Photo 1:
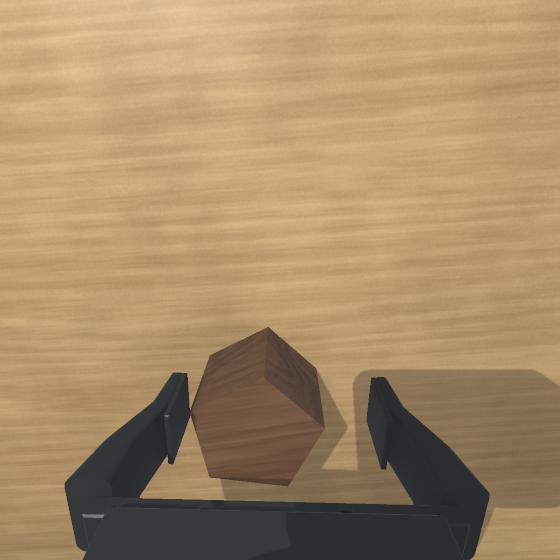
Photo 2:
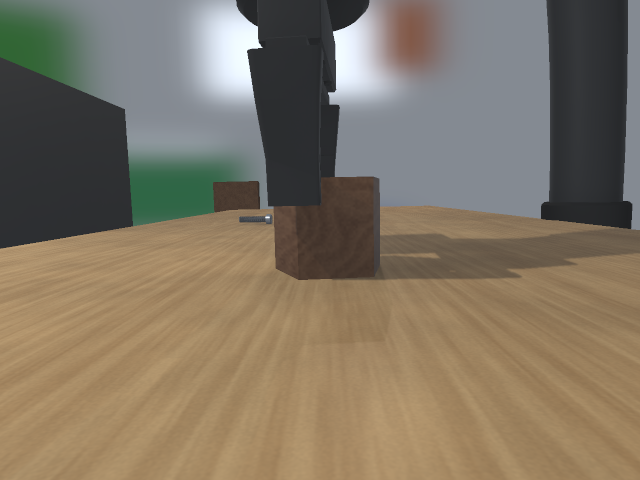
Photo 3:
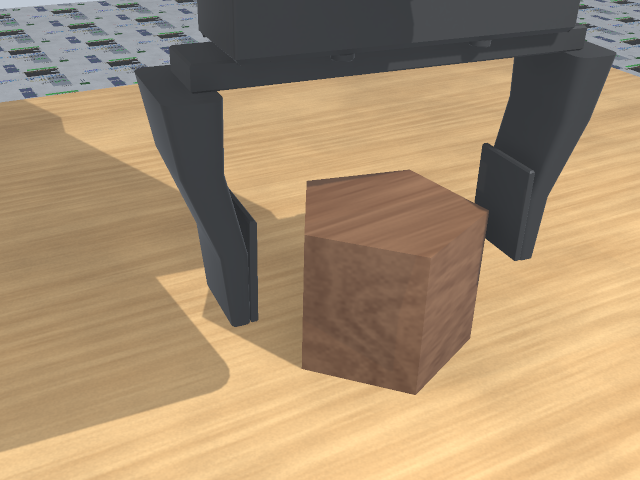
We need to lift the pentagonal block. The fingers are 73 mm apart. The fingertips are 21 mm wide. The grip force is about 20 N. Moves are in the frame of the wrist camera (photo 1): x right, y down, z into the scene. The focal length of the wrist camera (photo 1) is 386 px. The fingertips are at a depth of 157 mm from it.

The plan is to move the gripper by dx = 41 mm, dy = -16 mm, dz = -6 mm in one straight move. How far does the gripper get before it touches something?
About 4 mm

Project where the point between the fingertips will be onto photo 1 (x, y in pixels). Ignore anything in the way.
(383, 360)

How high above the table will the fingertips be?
31 mm
